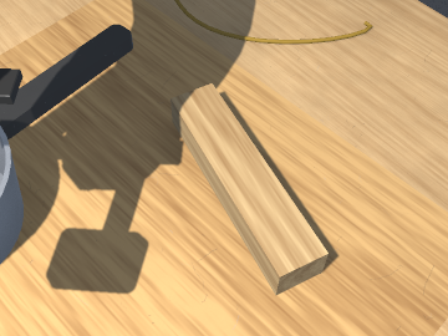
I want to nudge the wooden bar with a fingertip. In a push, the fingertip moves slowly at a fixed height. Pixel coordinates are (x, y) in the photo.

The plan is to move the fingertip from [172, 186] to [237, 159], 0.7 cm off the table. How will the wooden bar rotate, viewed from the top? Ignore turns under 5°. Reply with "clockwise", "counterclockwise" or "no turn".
clockwise

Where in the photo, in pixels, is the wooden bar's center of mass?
[241, 179]
